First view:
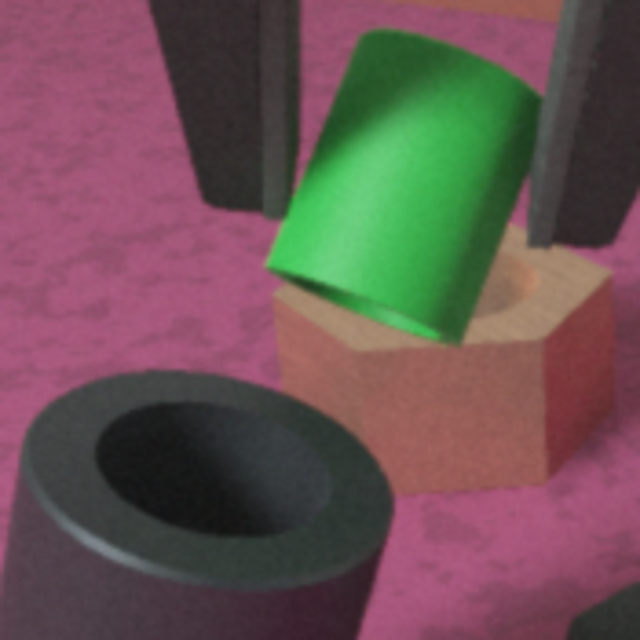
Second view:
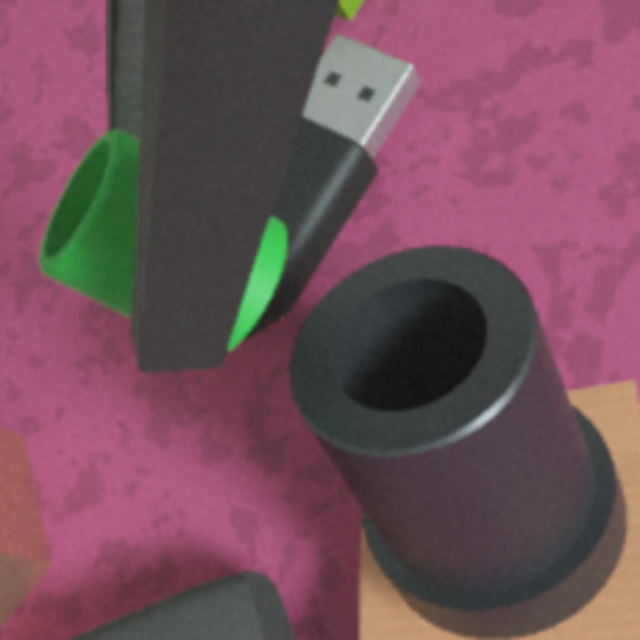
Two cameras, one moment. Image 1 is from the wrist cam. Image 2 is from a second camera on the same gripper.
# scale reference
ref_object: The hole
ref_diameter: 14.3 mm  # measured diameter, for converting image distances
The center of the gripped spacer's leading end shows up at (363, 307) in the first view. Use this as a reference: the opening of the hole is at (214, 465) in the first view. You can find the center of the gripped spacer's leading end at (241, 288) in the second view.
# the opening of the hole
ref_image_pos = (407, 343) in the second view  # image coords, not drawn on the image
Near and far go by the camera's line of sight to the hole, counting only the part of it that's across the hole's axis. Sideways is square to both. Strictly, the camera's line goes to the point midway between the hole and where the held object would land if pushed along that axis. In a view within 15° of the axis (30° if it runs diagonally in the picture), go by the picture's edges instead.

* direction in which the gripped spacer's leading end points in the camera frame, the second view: [0.82, 0.41, 0.39]
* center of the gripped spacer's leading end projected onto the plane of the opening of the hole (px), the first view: (341, 390)
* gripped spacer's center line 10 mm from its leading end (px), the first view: (419, 168)
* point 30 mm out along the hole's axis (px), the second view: (280, 95)

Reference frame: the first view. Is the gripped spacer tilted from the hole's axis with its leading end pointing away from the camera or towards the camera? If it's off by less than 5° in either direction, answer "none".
towards
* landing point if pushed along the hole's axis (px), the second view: (268, 330)

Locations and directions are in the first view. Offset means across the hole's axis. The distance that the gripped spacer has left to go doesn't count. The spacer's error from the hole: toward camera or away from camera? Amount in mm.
Away from camera, 13 mm.

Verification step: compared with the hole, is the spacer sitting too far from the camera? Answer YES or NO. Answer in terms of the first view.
YES

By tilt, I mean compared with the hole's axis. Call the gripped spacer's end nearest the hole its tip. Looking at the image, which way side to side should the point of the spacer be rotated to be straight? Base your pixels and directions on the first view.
Right
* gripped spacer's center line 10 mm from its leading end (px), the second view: (146, 237)

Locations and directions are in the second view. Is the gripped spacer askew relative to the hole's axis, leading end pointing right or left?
right

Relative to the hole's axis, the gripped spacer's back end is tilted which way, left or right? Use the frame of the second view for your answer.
left
